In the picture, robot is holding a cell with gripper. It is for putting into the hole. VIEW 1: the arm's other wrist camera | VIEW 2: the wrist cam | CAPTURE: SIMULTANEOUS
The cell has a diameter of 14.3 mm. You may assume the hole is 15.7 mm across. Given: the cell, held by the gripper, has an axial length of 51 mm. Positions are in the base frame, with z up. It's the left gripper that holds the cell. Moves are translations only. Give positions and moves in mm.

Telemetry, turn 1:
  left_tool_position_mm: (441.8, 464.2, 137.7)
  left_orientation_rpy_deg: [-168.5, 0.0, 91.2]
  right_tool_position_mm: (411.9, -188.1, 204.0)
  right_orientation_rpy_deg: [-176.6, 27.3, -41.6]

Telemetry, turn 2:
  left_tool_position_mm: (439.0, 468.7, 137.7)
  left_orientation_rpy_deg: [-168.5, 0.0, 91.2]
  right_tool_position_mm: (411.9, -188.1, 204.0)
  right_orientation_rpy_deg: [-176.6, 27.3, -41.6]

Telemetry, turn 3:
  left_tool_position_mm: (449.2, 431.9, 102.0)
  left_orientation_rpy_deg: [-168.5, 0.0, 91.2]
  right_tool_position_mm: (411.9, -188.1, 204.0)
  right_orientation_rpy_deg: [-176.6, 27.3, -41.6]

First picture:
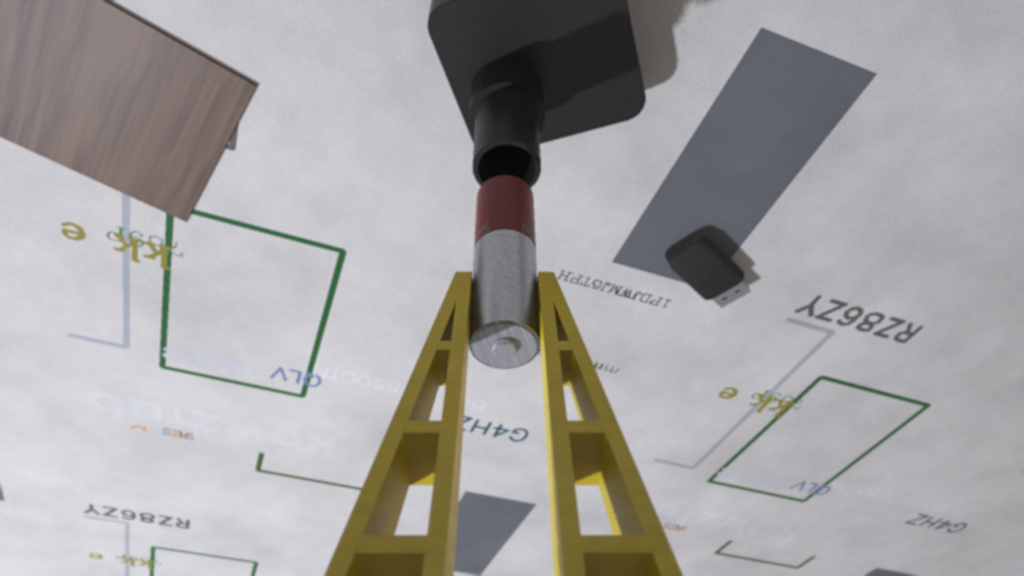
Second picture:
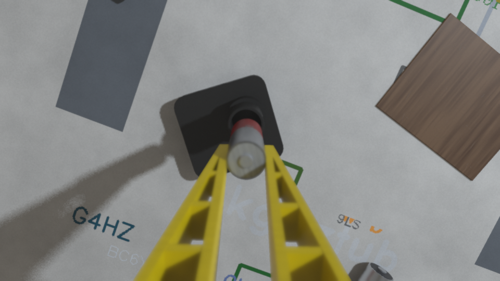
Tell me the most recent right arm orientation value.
[-176.6, 27.3, -41.6]
